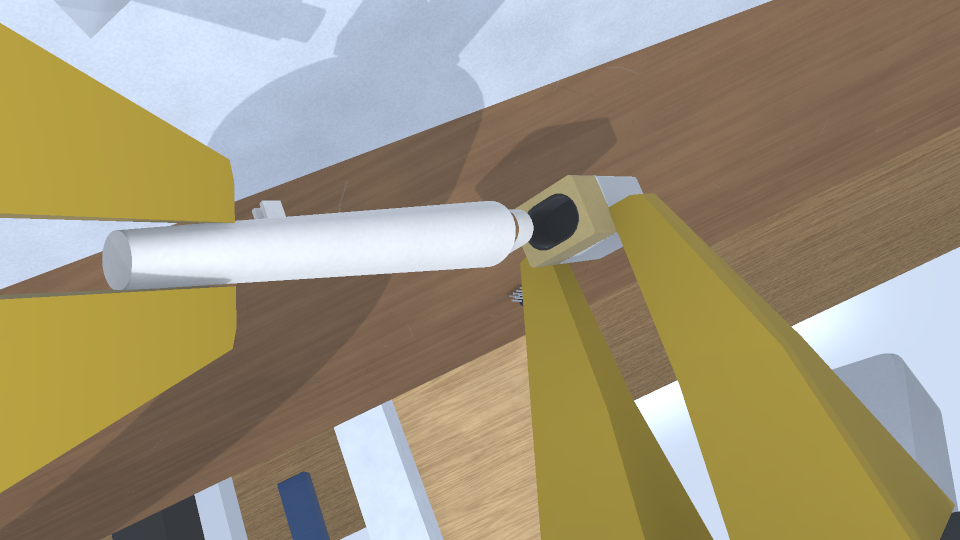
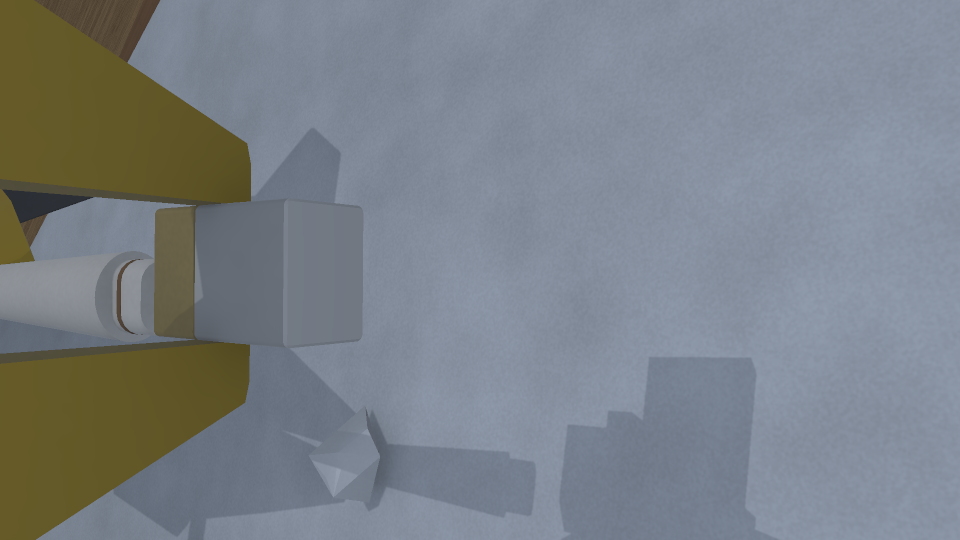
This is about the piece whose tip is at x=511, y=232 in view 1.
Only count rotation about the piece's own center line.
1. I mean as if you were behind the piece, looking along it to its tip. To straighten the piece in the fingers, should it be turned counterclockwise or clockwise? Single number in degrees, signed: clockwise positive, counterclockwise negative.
24.5
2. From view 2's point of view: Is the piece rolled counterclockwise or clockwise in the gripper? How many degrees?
24.5° clockwise
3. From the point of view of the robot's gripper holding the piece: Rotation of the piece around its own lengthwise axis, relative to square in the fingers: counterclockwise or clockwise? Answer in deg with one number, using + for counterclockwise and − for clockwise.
24.5
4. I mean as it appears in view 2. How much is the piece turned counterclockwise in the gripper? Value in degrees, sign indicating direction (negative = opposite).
-24.5
